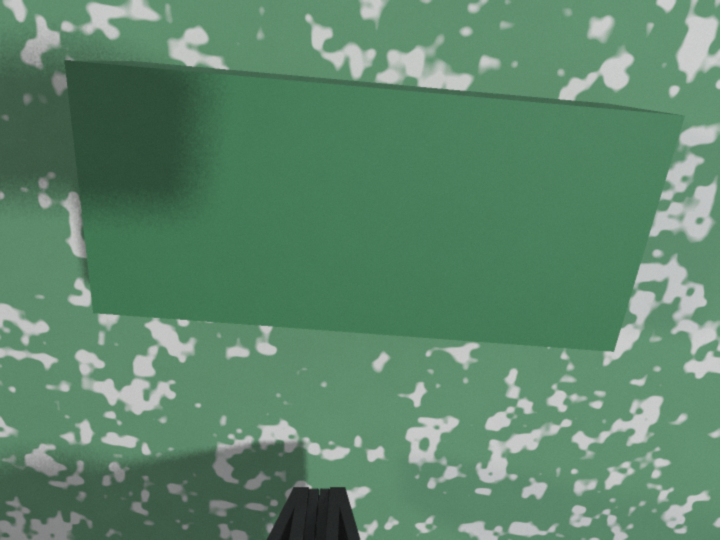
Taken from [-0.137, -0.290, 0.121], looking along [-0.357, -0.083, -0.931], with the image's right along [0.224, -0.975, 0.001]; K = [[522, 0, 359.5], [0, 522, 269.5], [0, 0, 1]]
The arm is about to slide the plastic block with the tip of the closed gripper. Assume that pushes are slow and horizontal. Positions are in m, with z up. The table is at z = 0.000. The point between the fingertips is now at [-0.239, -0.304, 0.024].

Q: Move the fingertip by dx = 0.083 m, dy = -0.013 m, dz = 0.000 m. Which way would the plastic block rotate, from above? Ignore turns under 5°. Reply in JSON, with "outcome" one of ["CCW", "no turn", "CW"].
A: {"outcome": "CCW"}

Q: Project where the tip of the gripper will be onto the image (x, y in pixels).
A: [473, 199]

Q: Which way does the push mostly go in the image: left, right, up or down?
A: up

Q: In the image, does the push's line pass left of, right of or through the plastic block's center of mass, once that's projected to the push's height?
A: Right of it
